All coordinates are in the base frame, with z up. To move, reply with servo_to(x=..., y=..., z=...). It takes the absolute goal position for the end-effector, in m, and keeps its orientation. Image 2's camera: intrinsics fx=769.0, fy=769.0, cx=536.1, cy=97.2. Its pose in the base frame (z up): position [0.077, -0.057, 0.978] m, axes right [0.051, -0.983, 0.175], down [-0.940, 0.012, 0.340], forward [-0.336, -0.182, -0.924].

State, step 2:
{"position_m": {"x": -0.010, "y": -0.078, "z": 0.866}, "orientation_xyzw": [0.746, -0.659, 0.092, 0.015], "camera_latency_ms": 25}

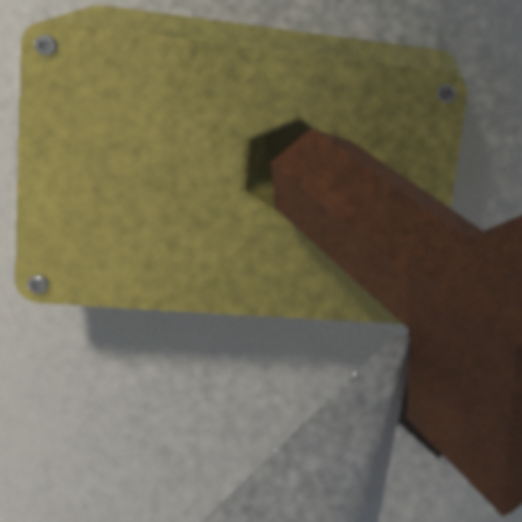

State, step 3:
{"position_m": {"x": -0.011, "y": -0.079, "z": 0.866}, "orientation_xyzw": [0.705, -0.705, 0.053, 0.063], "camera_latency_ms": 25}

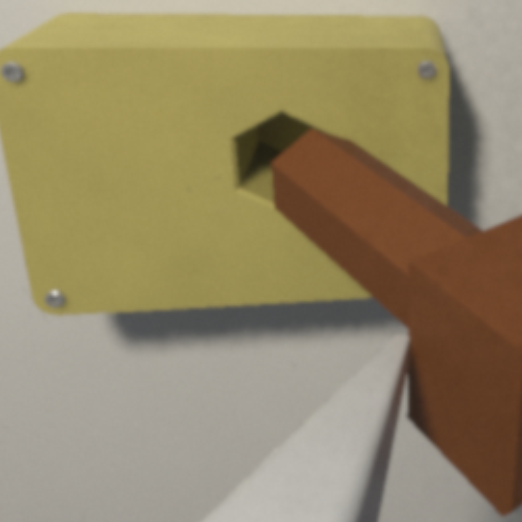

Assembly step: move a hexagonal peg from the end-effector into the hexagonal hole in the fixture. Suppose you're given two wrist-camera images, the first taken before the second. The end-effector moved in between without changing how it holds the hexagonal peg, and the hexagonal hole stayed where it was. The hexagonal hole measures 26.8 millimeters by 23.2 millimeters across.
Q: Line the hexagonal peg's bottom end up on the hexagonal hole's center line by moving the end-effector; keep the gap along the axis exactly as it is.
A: servo_to(x=-0.011, y=-0.072, z=0.866)
